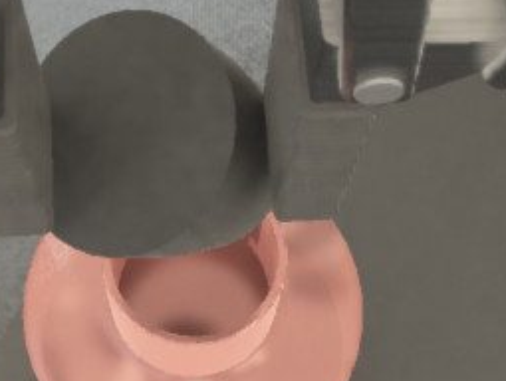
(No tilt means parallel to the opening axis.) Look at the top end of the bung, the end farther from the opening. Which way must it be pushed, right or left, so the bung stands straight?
Right

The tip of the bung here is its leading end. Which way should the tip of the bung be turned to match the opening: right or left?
Left

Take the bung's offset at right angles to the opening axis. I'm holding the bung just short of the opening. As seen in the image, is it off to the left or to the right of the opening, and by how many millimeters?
To the right, 1 mm

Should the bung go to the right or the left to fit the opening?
It should go to the left.

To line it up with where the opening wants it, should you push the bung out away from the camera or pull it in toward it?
Pull in

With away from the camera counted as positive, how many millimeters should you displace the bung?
-1 mm

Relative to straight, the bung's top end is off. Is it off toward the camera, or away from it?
toward

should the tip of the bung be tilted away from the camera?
no

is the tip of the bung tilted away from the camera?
yes
